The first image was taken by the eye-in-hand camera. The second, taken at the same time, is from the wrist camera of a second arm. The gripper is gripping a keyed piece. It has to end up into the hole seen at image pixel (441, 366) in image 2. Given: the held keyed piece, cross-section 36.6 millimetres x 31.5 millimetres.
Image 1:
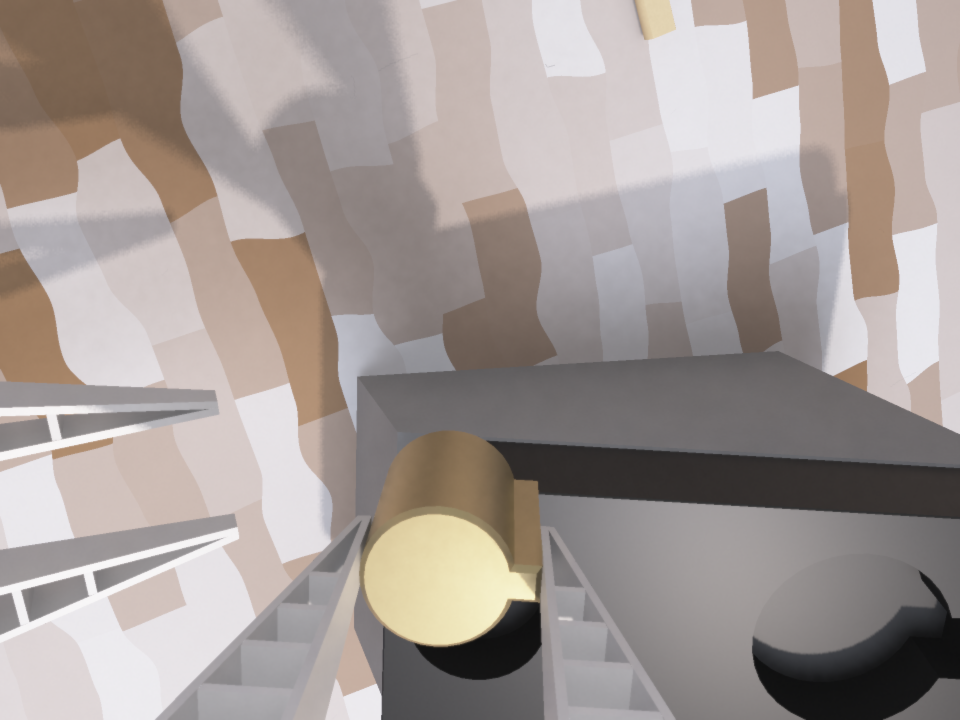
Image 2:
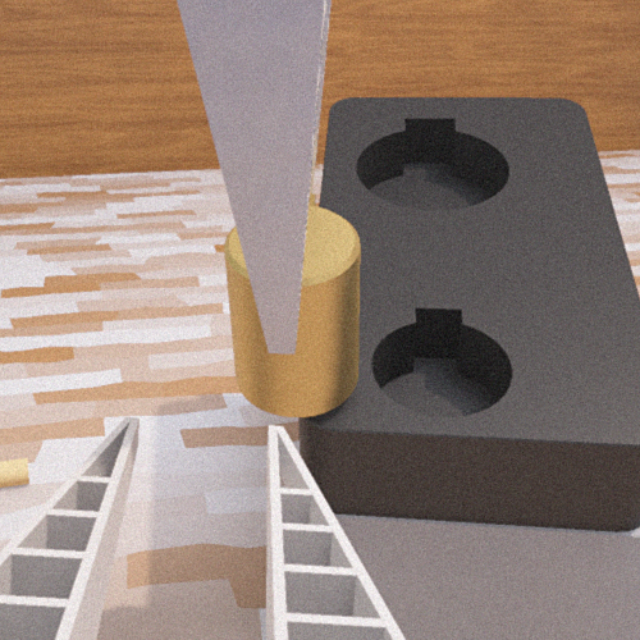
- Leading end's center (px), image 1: (450, 489)
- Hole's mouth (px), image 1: (477, 619)
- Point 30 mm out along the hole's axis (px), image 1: (472, 692)
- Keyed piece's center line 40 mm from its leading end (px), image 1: (438, 572)
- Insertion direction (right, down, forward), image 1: [0.03, -0.29, 0.96]
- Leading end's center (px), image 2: (296, 375)
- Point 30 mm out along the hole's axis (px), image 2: (448, 276)
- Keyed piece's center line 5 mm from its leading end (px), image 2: (296, 361)
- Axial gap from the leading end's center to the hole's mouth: 2.5 mm
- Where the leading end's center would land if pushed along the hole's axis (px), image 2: (297, 382)
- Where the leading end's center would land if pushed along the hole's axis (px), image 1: (451, 485)
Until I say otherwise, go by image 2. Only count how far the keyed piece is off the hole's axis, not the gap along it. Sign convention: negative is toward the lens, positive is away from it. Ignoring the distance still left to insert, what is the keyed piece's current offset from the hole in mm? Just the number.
-7.9
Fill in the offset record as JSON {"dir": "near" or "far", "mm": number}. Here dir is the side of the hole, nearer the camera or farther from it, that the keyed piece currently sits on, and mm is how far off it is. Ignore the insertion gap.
{"dir": "near", "mm": 7.9}
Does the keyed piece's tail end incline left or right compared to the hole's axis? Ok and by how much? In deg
0.0°
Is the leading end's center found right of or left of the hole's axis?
Left
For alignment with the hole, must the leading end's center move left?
No
